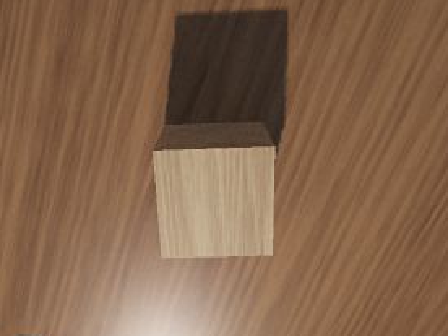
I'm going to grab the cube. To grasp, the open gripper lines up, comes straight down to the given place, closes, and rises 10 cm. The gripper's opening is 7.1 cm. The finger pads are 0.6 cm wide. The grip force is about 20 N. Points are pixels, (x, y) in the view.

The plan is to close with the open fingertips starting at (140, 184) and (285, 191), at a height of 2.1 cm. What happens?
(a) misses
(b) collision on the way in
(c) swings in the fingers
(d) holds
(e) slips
d
